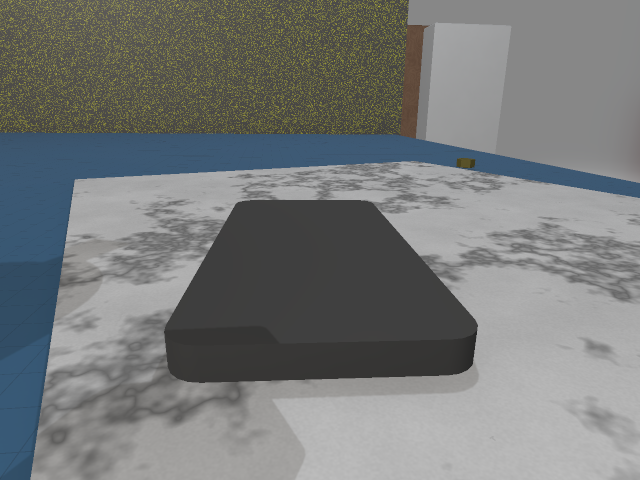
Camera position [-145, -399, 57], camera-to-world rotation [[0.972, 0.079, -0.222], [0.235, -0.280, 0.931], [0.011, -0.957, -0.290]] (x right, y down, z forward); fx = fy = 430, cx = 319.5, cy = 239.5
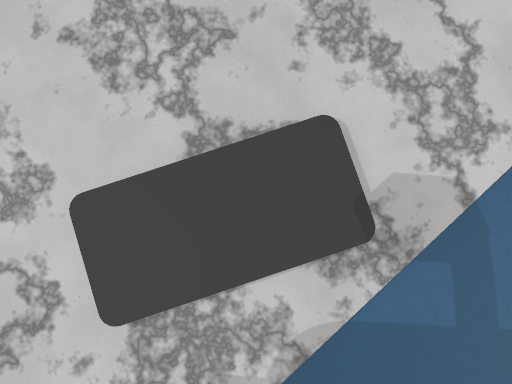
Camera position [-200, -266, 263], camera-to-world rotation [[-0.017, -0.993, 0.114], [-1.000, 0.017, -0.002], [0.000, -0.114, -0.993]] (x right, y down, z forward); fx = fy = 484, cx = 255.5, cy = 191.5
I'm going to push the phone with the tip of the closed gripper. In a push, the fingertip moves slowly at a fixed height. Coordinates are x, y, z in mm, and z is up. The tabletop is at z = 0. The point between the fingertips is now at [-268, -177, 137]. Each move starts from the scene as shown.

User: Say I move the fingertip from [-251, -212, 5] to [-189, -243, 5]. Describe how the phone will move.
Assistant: It slides, and turns clockwise by about 20° (seen from above).

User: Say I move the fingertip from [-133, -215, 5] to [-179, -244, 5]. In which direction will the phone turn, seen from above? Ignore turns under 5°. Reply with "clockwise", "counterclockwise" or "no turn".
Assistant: no turn

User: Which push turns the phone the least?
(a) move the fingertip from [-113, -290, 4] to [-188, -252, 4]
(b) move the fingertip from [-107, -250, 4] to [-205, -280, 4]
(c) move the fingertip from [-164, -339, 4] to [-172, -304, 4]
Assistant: (c)

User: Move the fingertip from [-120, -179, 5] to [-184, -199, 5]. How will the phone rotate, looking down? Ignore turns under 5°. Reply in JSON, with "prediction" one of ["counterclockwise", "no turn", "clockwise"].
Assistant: {"prediction": "counterclockwise"}

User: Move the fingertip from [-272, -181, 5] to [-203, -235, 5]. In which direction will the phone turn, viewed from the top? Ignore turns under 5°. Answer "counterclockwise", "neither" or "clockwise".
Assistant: clockwise

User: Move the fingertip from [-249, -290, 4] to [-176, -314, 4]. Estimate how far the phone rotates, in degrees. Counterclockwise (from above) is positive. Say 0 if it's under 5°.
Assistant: 20

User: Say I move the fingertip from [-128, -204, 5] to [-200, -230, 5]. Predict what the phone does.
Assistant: It slides, and turns counterclockwise by about 30° (seen from above).

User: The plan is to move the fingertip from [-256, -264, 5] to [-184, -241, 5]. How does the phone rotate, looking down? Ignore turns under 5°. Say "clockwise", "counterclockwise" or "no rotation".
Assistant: clockwise
